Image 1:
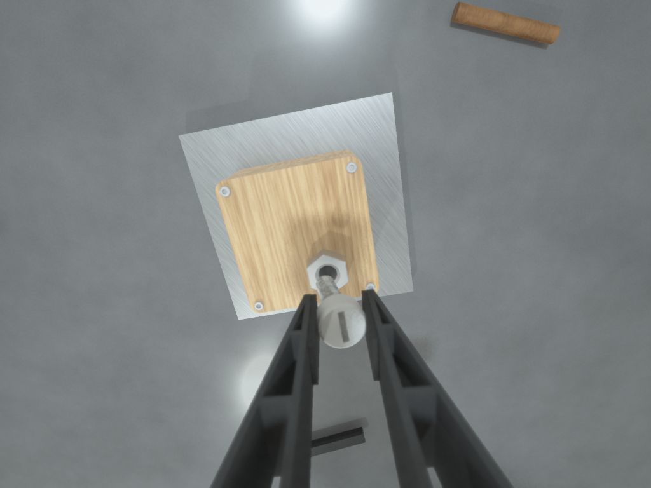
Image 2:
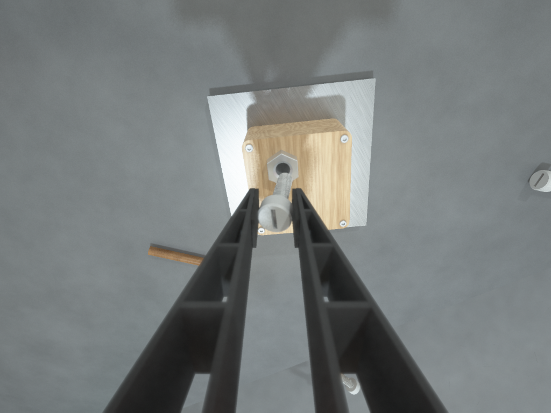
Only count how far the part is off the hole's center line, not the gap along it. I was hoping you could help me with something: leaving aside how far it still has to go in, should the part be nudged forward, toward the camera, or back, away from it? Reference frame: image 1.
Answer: back

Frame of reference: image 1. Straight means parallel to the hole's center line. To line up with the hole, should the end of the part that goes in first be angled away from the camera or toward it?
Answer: toward

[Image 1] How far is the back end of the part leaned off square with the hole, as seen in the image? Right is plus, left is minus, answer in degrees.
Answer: 9°

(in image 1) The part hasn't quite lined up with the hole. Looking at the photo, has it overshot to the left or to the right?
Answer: It has overshot to the left.
